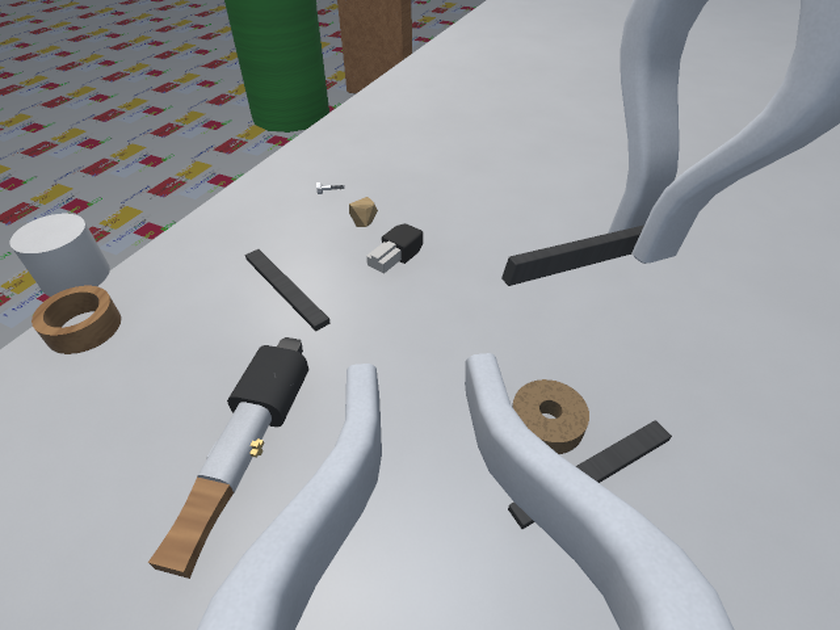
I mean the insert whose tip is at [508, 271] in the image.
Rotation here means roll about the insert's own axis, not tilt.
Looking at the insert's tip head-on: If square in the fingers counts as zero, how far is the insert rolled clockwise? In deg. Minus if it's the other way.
+5
